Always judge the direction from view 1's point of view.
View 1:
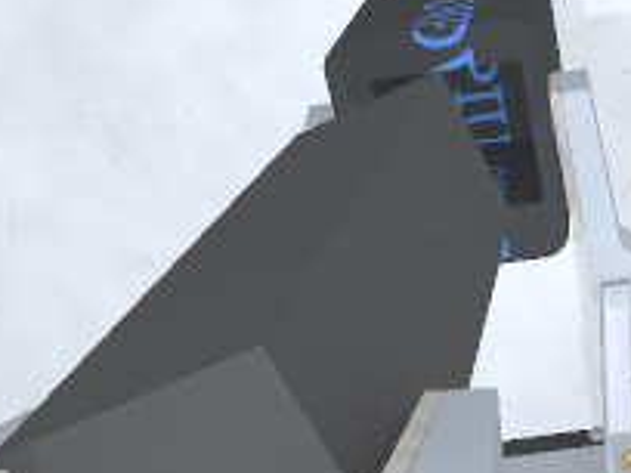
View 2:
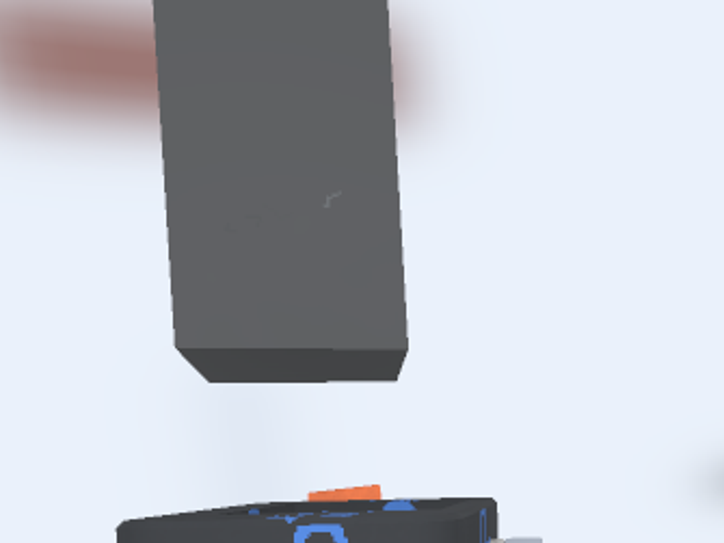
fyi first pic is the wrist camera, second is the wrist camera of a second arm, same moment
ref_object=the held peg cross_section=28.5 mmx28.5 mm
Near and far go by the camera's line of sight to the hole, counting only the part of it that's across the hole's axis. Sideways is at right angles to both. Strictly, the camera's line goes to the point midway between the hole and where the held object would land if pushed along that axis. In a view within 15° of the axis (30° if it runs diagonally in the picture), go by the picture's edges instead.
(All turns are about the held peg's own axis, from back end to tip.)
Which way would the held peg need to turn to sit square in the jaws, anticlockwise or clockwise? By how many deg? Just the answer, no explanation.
clockwise, 22°
